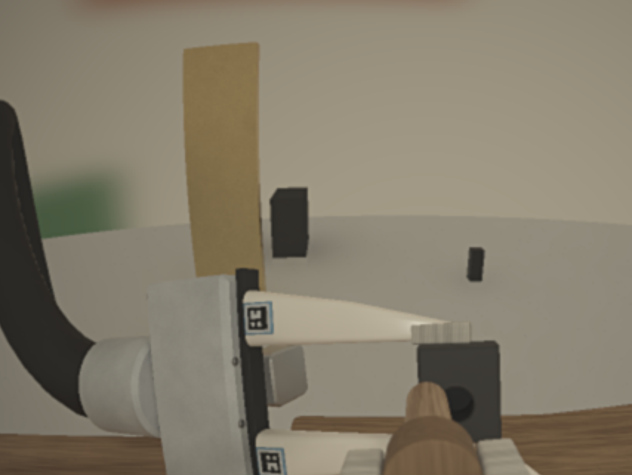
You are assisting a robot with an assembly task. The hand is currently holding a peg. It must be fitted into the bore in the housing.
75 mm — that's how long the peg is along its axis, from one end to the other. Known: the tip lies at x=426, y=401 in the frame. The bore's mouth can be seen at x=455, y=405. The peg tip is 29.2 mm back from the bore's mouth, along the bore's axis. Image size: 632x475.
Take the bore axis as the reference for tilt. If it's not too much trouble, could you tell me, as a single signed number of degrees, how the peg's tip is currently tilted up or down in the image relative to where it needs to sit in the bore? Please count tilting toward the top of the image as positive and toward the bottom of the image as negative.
+4°
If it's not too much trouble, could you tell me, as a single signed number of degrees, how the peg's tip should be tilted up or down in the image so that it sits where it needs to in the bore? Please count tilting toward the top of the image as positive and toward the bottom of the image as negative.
-4°
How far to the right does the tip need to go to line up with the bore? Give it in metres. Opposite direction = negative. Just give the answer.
0.0114
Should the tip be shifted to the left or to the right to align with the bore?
Right
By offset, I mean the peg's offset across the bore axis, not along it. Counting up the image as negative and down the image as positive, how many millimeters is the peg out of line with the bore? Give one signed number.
-7.9 mm
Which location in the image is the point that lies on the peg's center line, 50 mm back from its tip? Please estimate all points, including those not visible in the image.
x=430, y=450
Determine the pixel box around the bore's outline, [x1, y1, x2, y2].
[437, 387, 473, 422]
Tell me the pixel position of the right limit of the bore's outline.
x=473, y=405
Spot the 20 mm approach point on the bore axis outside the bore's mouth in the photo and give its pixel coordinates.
x=455, y=416
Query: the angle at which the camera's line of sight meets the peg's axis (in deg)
16°
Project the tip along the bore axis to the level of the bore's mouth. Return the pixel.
x=430, y=388
